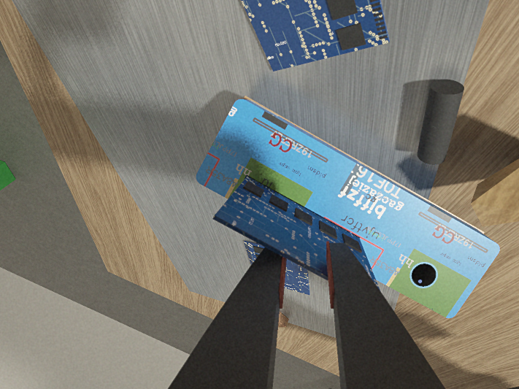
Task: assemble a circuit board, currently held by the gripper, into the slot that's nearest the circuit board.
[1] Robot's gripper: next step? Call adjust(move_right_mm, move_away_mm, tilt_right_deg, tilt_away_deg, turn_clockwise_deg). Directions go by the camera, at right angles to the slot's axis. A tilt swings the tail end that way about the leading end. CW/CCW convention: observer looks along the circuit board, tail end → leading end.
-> adjust(-0.2, -0.1, 0, 0, 0)
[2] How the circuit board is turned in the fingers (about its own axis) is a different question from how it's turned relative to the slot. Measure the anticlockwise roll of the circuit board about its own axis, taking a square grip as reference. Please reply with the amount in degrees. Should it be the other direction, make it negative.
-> -30
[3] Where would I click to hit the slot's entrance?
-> (303, 208)
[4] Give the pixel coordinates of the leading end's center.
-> (303, 208)
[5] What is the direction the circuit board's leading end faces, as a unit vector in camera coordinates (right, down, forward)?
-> [0.00, -0.14, 0.99]
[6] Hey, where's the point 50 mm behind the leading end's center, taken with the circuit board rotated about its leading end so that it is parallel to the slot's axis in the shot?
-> (302, 250)
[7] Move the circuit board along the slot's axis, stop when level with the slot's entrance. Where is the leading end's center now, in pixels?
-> (303, 208)
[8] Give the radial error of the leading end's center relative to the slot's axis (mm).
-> 0 mm
